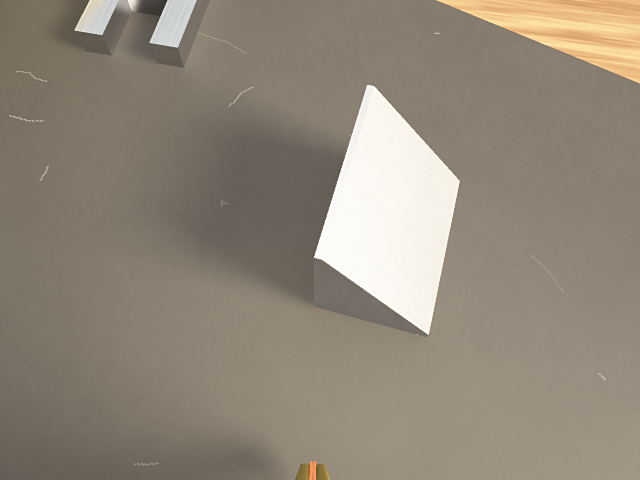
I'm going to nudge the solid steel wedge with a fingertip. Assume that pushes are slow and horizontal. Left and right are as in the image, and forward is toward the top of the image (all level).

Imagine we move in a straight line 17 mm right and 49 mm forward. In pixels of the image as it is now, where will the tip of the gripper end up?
(370, 297)

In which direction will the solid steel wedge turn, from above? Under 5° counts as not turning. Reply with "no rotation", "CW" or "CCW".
no rotation

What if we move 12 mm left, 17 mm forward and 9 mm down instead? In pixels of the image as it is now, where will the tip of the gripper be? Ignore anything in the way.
(270, 414)

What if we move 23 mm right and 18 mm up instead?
(413, 475)

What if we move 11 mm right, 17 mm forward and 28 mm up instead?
(359, 392)
